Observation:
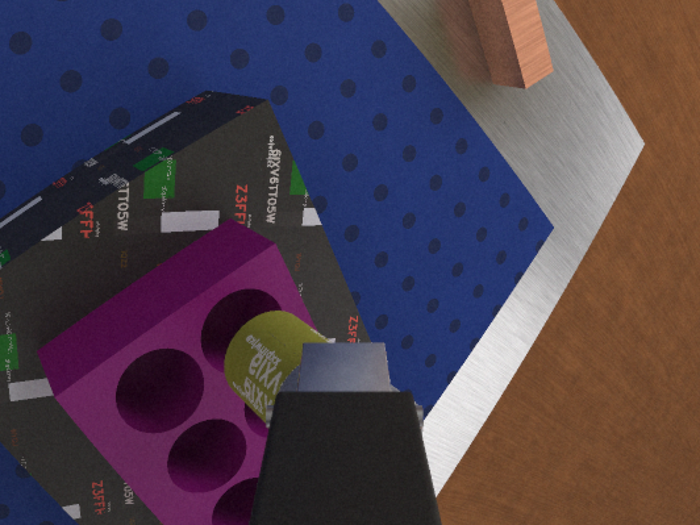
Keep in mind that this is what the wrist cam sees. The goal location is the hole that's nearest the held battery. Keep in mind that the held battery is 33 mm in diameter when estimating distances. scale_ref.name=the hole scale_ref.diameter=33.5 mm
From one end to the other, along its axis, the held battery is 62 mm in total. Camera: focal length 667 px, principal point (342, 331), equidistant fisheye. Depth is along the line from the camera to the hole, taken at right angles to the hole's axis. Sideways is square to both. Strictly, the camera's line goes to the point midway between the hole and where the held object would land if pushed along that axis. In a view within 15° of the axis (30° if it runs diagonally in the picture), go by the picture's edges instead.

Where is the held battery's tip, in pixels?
(266, 355)
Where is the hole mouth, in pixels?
(243, 332)
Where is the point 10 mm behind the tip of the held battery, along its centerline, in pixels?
(282, 368)
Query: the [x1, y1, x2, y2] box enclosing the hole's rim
[201, 288, 284, 374]
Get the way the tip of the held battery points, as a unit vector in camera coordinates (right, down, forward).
[-0.59, -0.40, 0.70]
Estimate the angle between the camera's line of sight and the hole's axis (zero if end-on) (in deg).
34 degrees
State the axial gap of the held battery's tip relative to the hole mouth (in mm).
19.1 mm
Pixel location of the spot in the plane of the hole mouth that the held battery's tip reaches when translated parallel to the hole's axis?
(242, 334)
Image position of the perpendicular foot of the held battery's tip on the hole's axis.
(267, 353)
